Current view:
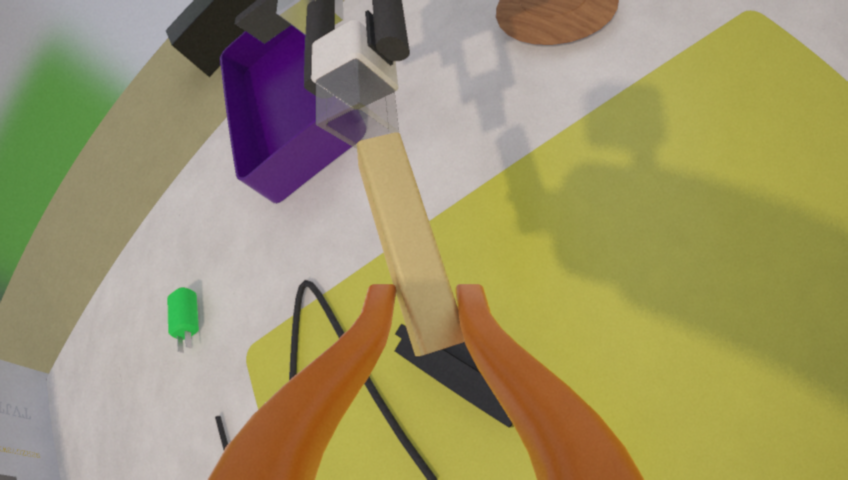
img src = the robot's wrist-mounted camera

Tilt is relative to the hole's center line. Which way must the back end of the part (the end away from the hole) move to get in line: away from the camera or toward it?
Toward it
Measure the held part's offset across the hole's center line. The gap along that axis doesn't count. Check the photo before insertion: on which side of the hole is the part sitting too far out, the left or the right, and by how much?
The right, 5.5 mm
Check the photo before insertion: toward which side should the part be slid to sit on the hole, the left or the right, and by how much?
The left, 5.5 mm
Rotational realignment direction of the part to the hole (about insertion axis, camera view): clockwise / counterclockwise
counterclockwise
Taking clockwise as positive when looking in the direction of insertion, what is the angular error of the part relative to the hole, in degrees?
35°
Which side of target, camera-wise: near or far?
Near.
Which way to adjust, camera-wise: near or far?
Far.
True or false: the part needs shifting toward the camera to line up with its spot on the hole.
False
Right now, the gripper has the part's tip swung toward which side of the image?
Left
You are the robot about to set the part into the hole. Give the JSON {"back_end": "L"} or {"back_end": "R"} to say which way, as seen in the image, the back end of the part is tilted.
{"back_end": "R"}
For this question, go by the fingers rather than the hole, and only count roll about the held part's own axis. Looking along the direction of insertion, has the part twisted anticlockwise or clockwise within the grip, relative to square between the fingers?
clockwise
